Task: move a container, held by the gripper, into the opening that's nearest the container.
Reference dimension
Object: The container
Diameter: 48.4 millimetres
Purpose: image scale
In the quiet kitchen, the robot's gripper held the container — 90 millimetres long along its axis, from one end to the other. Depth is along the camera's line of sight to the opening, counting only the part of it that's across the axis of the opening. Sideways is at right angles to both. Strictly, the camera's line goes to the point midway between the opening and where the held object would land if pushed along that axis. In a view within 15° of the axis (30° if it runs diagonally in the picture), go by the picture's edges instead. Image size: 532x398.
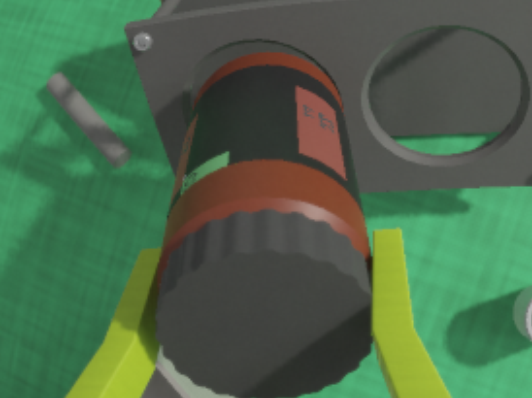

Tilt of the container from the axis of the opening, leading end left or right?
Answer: Left

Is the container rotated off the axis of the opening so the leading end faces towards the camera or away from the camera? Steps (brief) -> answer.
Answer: Leading end at (267, 119)
50 mm back along its center line: (265, 215)
If it were straight, that would be at (238, 230)
The difference has a component of 18.8 px towards the camera
At about 2.79 px/mm, that's 18.8 / 2.79 = 6.7 mm
Its tail end leans asin(6.7 / 50) = 8° that way, so its leading end points away from the camera
Answer: Away
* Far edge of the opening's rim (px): (245, 169)
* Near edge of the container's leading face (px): (285, 57)
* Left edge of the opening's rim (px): (188, 93)
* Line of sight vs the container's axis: 28 degrees
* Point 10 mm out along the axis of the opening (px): (255, 130)
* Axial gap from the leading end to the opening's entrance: 5.2 mm
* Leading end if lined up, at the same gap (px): (258, 121)
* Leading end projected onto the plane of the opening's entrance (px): (270, 110)
